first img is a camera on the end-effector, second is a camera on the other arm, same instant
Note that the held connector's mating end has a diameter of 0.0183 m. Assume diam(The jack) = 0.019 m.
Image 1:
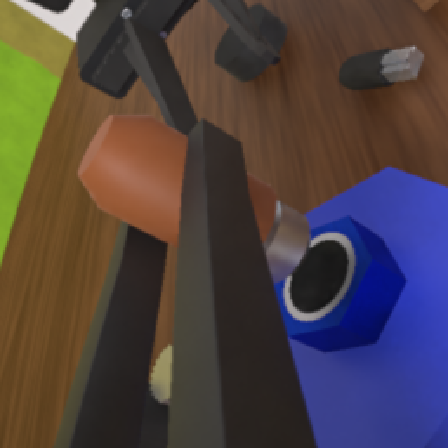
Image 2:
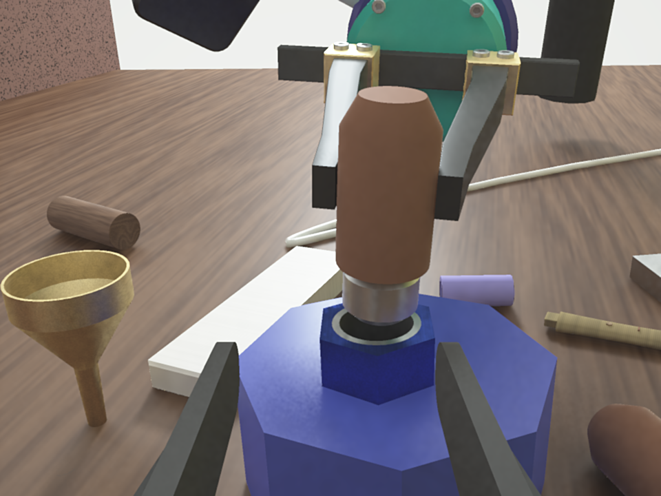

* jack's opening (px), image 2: [376, 322]
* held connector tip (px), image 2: [379, 311]
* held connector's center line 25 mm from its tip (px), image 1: [206, 206]
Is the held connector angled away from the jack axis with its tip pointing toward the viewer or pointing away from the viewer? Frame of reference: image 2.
away
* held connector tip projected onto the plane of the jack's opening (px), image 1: [309, 262]
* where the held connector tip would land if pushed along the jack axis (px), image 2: [379, 333]
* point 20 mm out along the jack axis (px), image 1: [256, 241]
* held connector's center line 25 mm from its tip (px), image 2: [385, 217]
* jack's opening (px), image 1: [318, 275]
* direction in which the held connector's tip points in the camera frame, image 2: [-0.02, 0.89, 0.45]
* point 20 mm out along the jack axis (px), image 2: [375, 249]
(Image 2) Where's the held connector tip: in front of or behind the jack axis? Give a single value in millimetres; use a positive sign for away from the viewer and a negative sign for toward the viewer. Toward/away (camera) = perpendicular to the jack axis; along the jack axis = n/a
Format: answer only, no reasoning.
-5.5
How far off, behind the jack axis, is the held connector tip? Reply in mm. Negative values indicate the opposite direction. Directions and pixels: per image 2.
-5.5
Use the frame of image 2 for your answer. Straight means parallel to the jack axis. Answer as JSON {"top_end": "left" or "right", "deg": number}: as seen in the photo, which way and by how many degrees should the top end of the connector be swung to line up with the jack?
{"top_end": "left", "deg": 4}
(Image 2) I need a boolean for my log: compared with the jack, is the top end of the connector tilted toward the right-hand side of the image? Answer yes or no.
yes
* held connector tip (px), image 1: [292, 252]
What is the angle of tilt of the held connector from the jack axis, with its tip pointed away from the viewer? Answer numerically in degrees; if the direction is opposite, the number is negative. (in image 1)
-5
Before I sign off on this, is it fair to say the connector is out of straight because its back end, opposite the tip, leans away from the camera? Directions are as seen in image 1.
Yes
